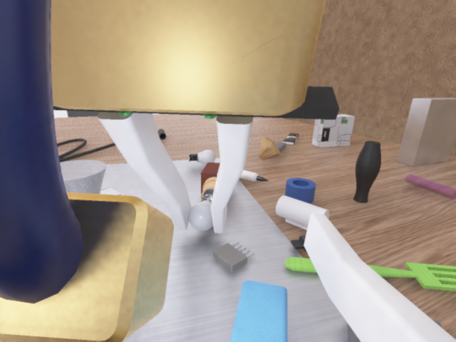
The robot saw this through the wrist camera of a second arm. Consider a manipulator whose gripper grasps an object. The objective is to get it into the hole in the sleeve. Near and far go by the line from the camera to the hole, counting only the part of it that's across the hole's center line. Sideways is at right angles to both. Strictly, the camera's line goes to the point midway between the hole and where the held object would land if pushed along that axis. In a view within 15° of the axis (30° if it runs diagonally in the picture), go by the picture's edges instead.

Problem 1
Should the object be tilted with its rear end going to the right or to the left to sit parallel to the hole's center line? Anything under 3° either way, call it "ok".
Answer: ok
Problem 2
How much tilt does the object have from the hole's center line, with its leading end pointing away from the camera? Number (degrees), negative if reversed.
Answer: -2
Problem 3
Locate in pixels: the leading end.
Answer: [209, 200]
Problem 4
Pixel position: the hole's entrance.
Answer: [211, 196]
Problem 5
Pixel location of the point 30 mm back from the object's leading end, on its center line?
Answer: [200, 220]
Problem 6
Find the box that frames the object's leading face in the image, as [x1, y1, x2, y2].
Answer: [202, 194, 216, 206]
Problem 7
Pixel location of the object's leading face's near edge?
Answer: [212, 194]
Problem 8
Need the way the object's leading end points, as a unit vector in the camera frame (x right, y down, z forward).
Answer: [0.15, -0.35, 0.92]
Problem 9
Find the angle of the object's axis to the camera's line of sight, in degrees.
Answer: 30°
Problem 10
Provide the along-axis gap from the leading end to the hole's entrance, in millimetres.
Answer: 10.4 mm
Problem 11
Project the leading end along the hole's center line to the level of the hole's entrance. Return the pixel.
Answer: [212, 194]
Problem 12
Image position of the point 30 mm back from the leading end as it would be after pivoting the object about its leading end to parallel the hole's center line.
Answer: [201, 219]
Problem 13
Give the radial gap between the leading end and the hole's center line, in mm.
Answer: 1.5 mm
